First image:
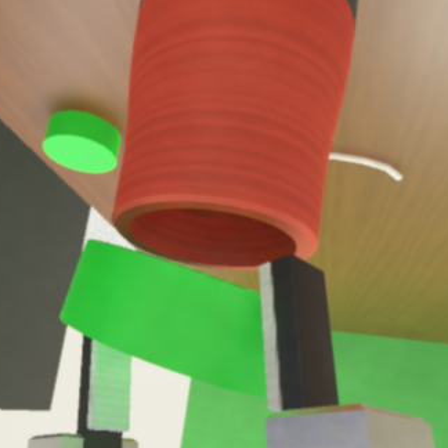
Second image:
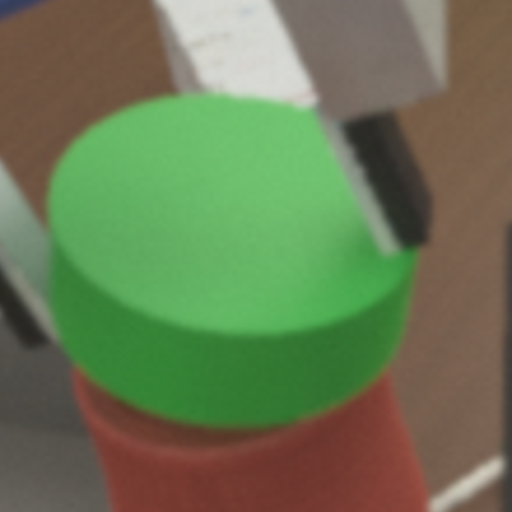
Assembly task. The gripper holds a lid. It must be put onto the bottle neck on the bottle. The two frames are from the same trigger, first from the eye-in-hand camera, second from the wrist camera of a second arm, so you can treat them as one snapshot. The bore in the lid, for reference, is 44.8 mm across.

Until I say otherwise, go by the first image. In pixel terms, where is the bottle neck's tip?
(210,241)
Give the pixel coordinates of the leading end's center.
(195,278)
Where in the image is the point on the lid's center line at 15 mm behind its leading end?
(172,343)
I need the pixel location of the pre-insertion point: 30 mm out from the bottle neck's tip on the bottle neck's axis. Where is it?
(189,380)
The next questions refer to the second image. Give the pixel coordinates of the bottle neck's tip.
(225,338)
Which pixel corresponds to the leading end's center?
(230,297)
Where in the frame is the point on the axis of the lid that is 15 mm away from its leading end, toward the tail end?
(239,216)
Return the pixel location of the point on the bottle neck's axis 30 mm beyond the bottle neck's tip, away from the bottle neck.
(181,175)
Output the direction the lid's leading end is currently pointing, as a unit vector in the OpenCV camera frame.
[-0.19, 0.75, 0.63]
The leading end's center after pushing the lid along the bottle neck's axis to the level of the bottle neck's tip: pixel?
(241,339)
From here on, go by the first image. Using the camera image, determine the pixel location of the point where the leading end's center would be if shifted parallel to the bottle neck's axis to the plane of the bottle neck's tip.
(201,242)
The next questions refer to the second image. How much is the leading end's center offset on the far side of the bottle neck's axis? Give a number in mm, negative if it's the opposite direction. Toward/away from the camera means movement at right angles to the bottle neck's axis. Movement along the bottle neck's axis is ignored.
-1.1
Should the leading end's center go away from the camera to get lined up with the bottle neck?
yes
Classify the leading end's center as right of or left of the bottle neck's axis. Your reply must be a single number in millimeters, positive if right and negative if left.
+2.2
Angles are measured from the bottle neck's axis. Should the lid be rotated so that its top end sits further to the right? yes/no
no
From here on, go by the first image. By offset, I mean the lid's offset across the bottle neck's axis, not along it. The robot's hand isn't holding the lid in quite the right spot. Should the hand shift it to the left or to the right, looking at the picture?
It should shift it to the right.
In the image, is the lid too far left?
Yes
